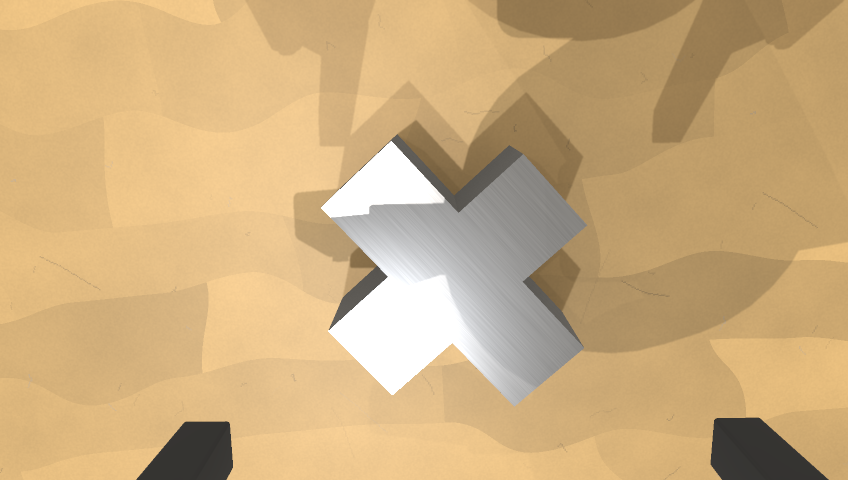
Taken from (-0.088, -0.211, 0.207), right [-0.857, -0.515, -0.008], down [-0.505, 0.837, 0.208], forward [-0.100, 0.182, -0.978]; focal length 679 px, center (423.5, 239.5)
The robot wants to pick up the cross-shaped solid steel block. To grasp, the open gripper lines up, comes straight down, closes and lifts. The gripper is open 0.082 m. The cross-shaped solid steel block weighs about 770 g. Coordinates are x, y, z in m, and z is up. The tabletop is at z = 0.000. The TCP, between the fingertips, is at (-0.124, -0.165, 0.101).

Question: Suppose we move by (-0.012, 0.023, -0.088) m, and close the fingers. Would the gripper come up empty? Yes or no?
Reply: Yes
